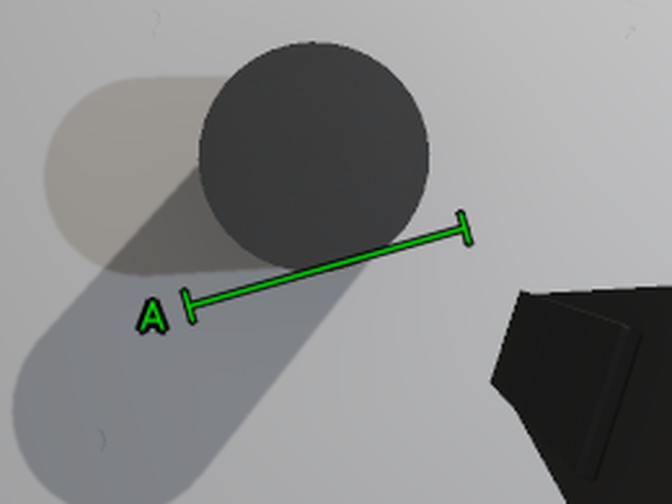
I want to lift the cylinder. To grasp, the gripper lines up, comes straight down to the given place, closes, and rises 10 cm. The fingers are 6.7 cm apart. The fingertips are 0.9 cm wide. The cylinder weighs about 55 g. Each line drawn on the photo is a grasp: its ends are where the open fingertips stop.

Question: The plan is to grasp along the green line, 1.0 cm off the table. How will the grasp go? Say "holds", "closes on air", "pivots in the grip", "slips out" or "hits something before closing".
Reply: slips out
